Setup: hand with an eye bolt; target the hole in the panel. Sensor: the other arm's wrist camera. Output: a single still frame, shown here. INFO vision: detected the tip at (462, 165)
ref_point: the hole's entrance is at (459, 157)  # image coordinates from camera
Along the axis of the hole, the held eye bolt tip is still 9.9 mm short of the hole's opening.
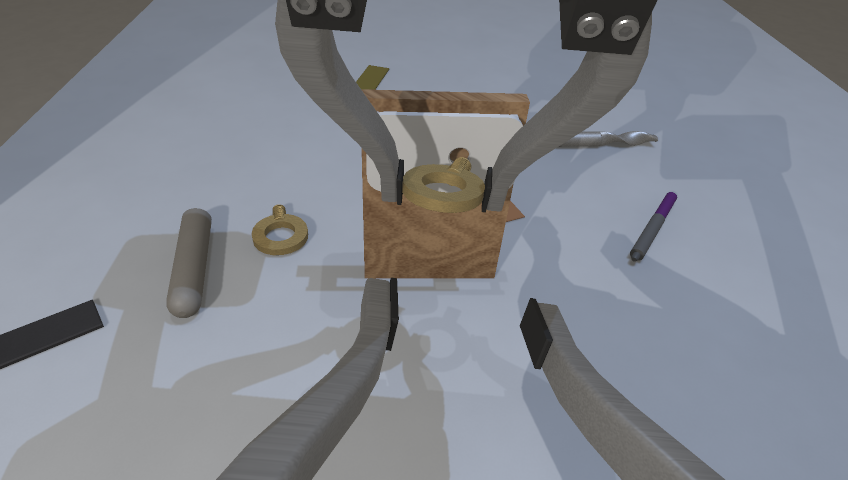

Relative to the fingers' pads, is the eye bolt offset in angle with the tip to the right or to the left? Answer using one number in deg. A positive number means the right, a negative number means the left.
19
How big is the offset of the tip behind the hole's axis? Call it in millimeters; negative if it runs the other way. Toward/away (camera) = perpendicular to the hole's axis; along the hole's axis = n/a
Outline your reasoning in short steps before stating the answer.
Tip at (462, 165), hole at (459, 157)
Gap along the axis ≈ 9.9 mm
Pushed straight in, it lands at (460, 152)
Its miss has a component of 4.4 px toward the viewer
Scale that way ≈ 1.95 px/mm
Offset = 4.4 / 1.95 = 2.3 mm
Answer: -2.3
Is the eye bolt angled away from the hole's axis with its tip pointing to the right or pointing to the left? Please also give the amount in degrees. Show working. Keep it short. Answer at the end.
Tip at (462, 165)
30 mm back along its center line: (437, 194)
If it were straight, that would be at (471, 210)
The difference has a component of 30.0 px to the left
At about 2.67 px/mm, that's 30.0 / 2.67 = 11.2 mm
Its rear end leans asin(11.2 / 30) = 22° that way, so its tip points to the right
Answer: 22° right
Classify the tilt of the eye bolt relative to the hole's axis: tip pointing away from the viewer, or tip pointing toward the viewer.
Away
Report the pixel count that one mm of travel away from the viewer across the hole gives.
1.9
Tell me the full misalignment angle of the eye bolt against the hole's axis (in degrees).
27
